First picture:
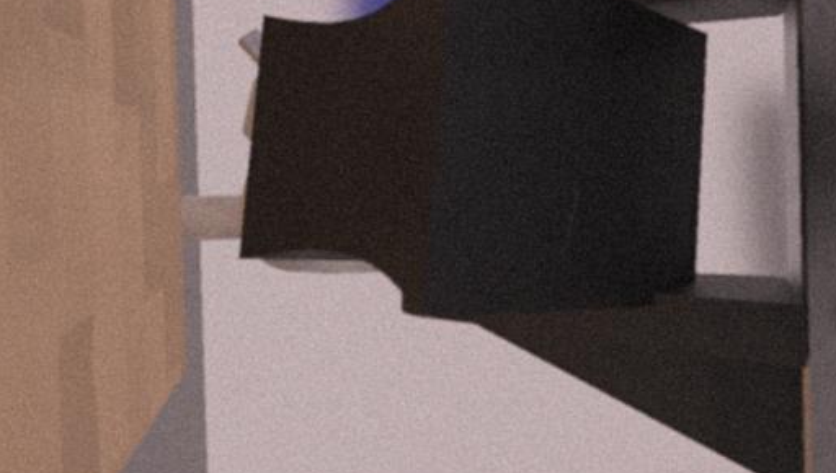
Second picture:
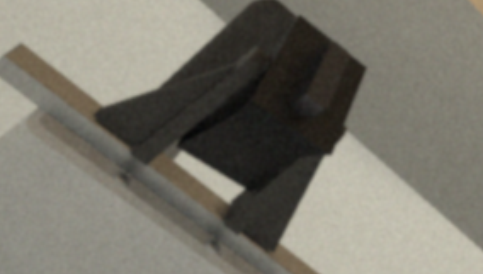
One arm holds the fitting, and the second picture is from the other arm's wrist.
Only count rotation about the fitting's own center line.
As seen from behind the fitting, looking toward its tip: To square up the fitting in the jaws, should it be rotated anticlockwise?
Yes

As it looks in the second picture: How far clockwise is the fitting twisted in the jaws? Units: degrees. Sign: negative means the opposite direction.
-7

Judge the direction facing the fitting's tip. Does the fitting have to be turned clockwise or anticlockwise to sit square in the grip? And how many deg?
7° clockwise

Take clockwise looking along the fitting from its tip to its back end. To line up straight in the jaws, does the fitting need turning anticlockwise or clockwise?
Clockwise
